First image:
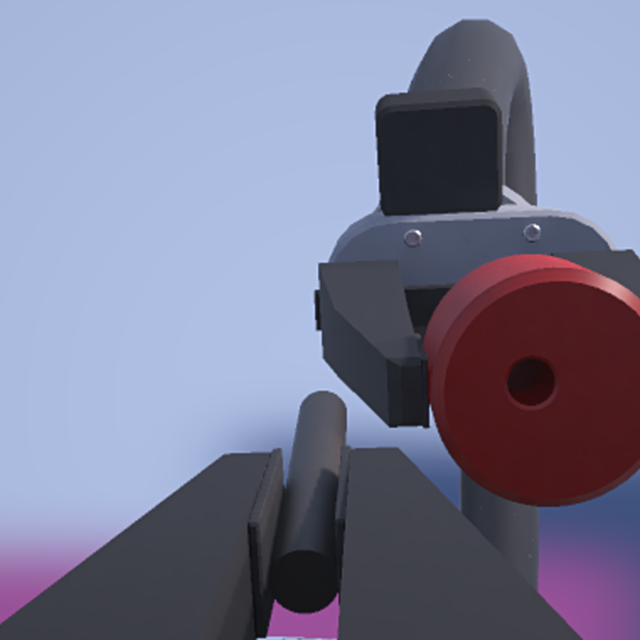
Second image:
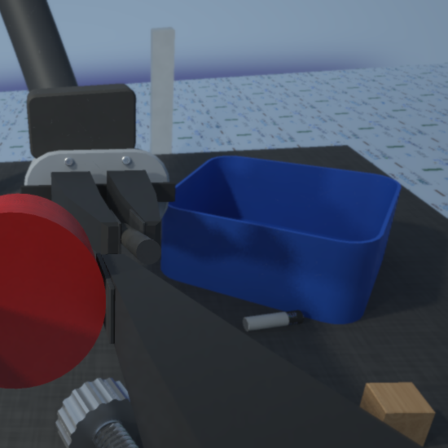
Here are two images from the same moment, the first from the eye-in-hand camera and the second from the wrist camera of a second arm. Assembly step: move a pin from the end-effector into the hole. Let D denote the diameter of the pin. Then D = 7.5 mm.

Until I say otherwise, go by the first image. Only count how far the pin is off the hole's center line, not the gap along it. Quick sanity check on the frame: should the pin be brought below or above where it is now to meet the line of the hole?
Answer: Above

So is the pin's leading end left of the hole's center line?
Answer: yes

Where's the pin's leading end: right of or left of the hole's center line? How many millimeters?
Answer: left, 33.9 mm

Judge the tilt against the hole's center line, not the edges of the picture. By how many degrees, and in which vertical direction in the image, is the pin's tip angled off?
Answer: 6° up

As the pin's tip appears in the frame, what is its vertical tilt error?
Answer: Tip tilted up
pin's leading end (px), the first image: [323, 413]
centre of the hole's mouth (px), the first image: [531, 383]
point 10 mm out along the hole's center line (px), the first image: [541, 395]
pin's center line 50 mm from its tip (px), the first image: [307, 556]
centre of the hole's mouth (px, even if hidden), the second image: [33, 259]
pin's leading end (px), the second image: [148, 252]
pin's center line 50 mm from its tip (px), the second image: [124, 233]
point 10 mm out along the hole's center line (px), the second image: [34, 250]
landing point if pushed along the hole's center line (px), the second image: [155, 260]
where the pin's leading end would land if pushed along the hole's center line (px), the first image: [325, 400]
